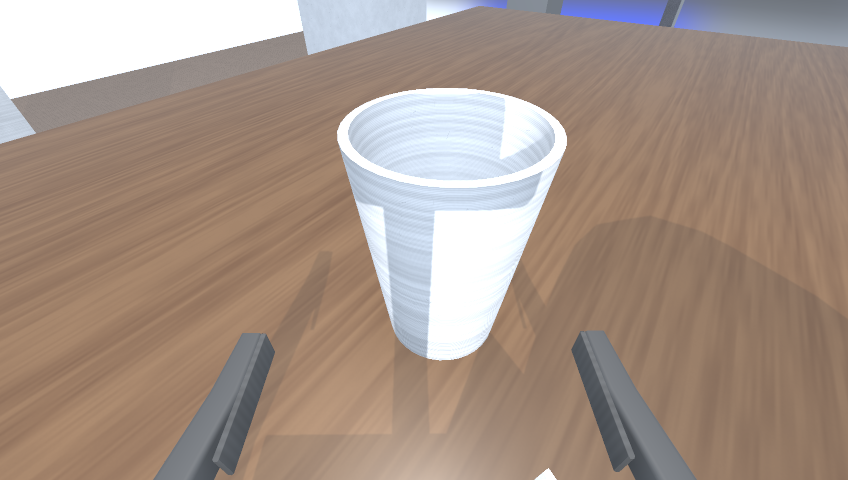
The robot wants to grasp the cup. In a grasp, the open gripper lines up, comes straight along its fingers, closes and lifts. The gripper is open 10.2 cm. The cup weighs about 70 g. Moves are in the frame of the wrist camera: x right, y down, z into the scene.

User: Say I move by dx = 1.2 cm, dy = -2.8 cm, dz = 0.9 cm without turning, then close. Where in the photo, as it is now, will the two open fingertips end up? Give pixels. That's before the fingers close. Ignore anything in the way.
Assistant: (315, 257) and (597, 255)

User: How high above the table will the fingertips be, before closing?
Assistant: 6.5 cm

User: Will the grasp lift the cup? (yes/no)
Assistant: no
